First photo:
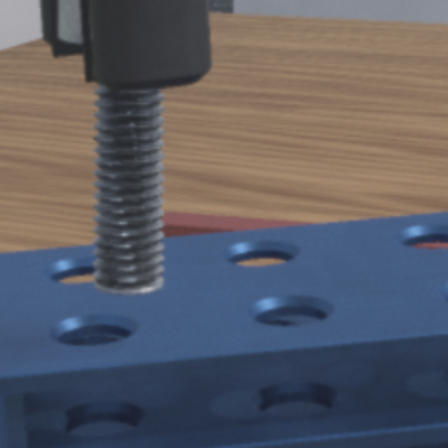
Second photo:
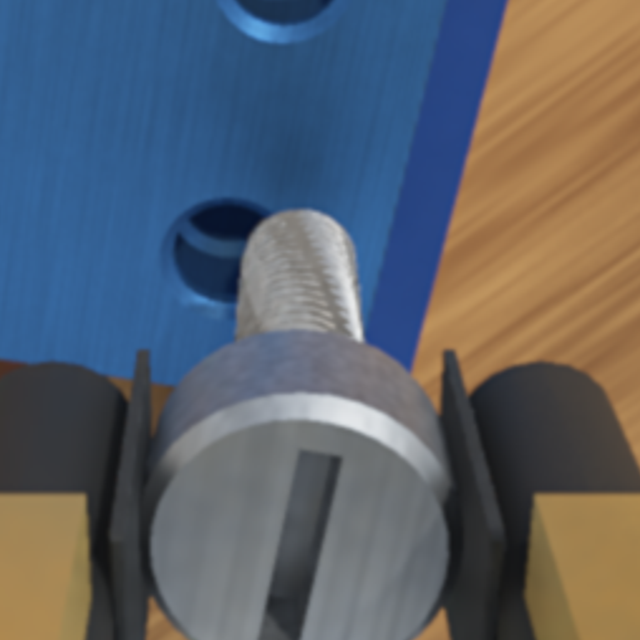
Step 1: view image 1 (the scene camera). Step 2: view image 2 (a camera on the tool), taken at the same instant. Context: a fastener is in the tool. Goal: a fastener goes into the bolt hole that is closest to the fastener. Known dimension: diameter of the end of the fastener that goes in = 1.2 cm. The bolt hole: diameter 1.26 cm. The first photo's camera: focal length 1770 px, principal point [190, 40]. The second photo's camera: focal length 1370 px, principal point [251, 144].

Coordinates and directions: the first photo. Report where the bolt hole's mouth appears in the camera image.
[93, 329]

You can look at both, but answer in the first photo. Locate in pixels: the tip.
[128, 286]

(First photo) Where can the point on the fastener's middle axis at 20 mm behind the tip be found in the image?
[128, 167]

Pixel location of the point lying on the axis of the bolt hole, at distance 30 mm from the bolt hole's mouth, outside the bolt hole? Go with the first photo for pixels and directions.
[80, 158]

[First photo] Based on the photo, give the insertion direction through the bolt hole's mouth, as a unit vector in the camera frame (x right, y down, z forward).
[0.06, 0.98, 0.18]

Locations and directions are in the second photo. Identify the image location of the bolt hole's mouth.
[227, 259]

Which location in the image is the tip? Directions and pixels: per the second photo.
[299, 259]

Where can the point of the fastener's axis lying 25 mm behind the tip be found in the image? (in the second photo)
[299, 367]

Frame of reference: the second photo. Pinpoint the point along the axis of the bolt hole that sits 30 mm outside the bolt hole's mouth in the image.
[222, 407]

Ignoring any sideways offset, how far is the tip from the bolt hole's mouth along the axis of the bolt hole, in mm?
9.2 mm

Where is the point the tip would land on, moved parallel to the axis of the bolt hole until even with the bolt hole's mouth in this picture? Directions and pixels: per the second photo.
[296, 222]

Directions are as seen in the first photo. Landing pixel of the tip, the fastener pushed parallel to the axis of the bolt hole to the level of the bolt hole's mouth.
[132, 339]

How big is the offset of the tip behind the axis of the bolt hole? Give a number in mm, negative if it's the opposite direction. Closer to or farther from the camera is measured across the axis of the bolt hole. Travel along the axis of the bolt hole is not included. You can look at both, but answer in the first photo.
-6.5

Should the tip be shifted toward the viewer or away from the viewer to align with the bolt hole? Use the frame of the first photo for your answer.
away

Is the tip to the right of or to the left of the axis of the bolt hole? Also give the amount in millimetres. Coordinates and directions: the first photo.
6.3 mm right

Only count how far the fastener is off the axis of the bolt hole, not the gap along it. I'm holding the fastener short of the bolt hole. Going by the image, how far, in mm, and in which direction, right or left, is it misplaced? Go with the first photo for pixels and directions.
6.3 mm, right

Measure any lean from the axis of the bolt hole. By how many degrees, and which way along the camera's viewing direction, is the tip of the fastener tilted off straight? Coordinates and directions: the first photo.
2.9° toward the camera

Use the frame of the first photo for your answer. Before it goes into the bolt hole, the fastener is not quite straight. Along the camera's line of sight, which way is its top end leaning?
Away from the camera
